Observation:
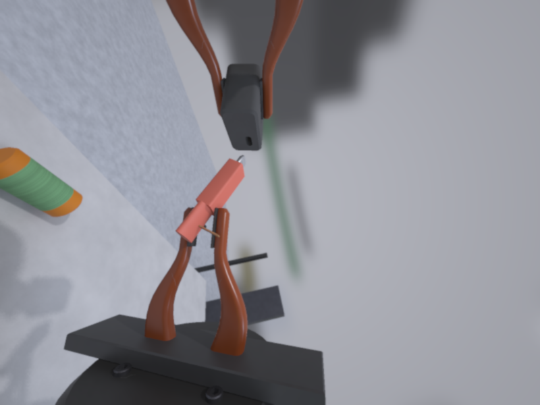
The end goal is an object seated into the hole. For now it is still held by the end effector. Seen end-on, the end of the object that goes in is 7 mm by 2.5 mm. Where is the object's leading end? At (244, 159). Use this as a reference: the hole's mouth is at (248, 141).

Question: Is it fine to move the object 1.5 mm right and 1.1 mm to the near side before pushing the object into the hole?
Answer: No. Swing the object's tail end 26° right and 7° to the far side, pivoting on its leading end. Then make that move, and slide it straight in.
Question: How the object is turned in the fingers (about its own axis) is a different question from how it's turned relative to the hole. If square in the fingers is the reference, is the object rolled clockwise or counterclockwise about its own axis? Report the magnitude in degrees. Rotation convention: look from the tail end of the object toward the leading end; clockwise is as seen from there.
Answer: Hard to tell from this view: somewhere between 24° clockwise and 4° counterclockwise. A closer look or another angle would help.
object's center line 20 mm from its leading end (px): (220, 189)
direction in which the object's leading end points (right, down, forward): [0.46, -0.77, 0.44]
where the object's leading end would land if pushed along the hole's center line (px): (245, 142)
